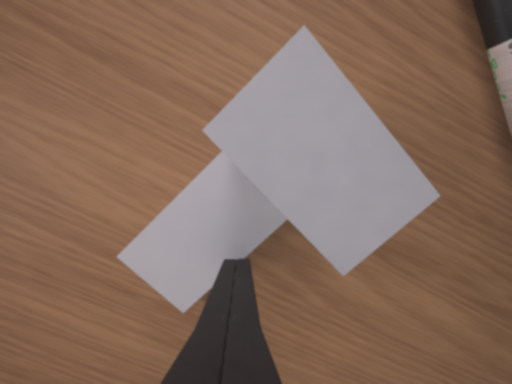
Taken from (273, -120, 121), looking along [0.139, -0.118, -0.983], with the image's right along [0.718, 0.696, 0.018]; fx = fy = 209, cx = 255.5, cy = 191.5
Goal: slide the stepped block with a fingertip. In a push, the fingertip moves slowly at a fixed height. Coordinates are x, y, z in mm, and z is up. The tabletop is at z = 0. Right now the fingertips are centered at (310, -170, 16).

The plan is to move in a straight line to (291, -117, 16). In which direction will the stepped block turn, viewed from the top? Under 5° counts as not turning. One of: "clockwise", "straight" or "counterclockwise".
counterclockwise

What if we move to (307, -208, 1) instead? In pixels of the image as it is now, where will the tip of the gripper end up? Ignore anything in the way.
(194, 291)
